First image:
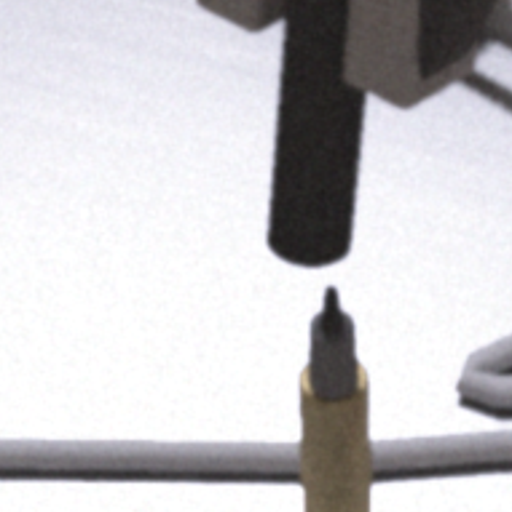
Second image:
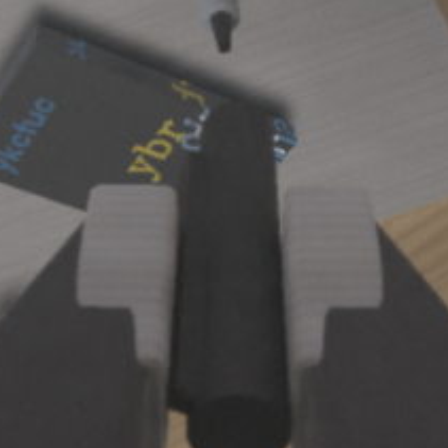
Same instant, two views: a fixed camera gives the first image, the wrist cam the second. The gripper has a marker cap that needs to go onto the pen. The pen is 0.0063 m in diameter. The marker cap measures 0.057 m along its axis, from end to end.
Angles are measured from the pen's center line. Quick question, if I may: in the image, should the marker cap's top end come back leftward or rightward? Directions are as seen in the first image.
It should come back 6° leftward.
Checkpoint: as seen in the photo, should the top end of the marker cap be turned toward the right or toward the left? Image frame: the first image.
left
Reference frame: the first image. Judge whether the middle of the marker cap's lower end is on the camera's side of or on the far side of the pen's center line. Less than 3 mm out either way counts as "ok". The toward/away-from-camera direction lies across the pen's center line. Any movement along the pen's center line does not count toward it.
camera's side
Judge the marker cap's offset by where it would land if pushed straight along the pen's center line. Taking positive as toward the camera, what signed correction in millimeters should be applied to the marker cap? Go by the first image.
-3.6 mm
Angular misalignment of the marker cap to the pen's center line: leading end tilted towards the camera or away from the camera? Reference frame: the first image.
towards
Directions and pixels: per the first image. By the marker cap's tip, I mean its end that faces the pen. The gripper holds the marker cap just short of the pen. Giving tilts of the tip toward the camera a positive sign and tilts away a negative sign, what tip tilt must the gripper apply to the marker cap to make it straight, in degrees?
-15°
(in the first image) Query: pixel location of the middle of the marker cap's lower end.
[308, 245]
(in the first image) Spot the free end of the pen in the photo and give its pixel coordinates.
[331, 290]
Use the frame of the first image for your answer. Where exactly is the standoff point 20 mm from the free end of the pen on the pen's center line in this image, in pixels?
[327, 177]
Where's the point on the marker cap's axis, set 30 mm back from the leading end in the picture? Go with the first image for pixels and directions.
[328, 23]
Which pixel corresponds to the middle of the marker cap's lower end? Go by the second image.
[237, 133]
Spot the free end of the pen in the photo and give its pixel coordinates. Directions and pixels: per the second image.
[224, 48]
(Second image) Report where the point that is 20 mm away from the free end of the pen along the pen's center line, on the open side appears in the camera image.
[238, 150]
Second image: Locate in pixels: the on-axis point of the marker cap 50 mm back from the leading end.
[238, 386]
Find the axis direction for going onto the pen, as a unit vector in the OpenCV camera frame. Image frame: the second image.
[-0.06, -0.69, 0.72]
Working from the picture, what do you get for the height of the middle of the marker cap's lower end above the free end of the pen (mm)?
12.6 mm
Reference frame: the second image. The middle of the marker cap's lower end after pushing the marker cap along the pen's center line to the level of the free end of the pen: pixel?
[228, 71]
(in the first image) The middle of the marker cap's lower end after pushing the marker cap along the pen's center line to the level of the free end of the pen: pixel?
[311, 315]
